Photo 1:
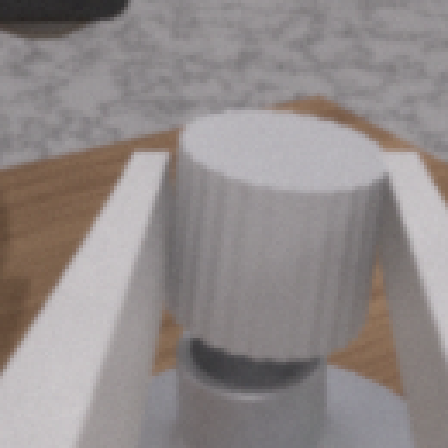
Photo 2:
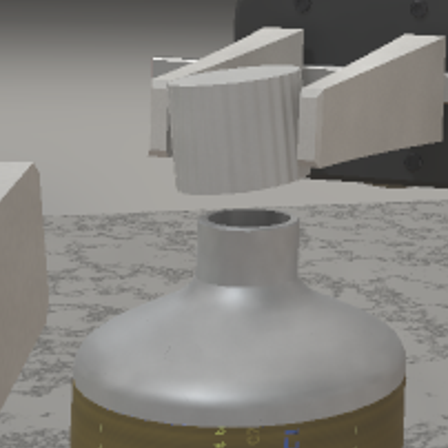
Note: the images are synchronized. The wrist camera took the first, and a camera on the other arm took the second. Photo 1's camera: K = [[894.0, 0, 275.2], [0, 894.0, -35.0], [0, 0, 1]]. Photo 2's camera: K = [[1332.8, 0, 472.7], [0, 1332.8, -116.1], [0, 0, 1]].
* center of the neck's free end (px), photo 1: (252, 344)
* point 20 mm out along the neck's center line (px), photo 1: (251, 214)
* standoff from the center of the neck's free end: 7.8 mm
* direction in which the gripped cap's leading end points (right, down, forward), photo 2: [0.09, 1.00, -0.01]
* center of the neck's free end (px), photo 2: (249, 217)
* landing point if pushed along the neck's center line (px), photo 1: (265, 348)
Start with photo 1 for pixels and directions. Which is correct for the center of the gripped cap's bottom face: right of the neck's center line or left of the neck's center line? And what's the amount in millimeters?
right, 1.9 mm
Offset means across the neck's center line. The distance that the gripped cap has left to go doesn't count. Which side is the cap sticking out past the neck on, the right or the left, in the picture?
right
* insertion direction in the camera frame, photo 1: [0.00, 0.98, 0.22]
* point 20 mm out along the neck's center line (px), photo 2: (253, 122)
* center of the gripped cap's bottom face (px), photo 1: (265, 298)
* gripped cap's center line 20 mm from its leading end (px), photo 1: (283, 162)
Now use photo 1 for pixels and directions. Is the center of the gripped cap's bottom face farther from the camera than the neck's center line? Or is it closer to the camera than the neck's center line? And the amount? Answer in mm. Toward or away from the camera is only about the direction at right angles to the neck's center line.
closer, 0.9 mm
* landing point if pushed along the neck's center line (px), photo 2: (242, 216)
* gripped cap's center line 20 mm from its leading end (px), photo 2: (235, 85)
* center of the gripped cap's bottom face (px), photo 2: (243, 179)
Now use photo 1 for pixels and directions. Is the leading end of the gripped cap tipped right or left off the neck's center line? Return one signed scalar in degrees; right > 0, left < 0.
-7.0
